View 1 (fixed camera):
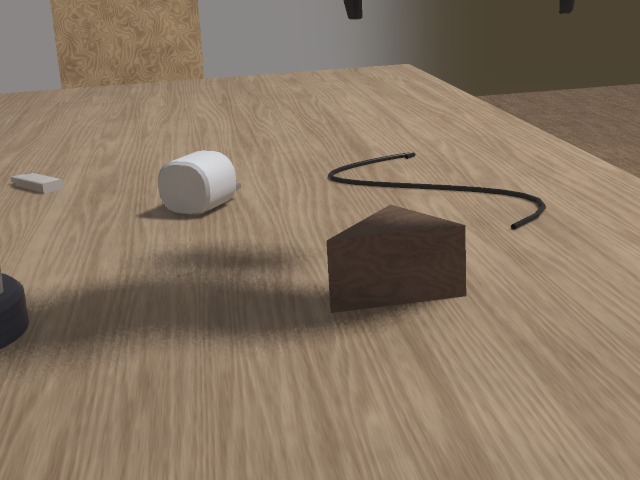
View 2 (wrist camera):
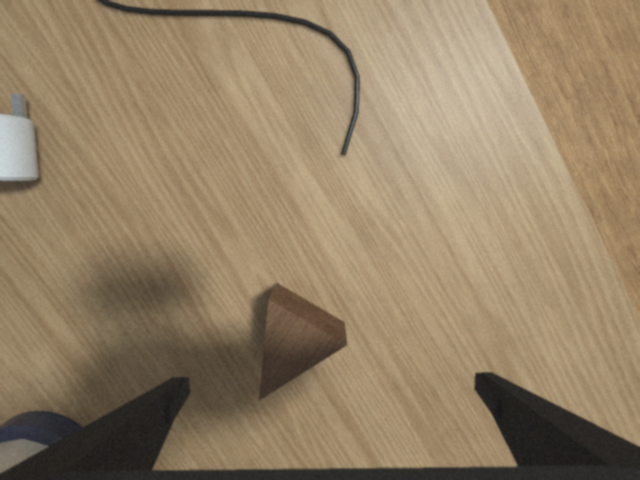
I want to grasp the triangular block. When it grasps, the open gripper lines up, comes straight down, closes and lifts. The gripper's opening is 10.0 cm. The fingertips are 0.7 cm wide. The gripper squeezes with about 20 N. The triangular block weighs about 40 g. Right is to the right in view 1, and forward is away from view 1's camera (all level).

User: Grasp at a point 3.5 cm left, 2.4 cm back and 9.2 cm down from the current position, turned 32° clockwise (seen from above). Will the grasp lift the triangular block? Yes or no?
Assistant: No
